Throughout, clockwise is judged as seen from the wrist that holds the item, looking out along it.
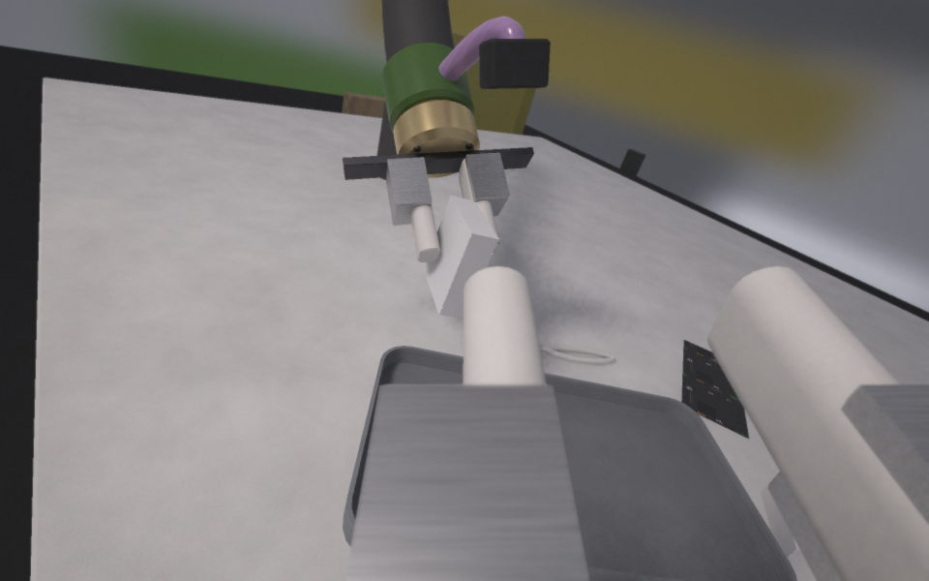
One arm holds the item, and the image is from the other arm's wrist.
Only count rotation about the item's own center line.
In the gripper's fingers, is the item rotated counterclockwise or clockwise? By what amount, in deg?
counterclockwise, 18.8 degrees
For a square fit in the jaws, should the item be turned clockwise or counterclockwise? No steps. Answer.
clockwise
